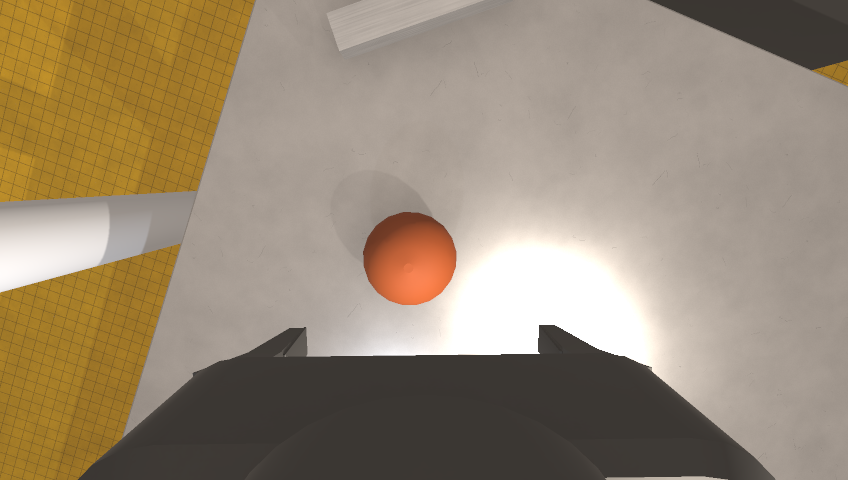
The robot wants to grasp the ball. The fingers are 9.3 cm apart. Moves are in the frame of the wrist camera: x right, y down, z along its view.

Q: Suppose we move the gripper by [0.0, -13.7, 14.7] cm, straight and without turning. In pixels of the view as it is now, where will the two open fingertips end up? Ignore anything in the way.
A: [362, 113] and [484, 112]

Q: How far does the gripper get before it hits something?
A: All the way
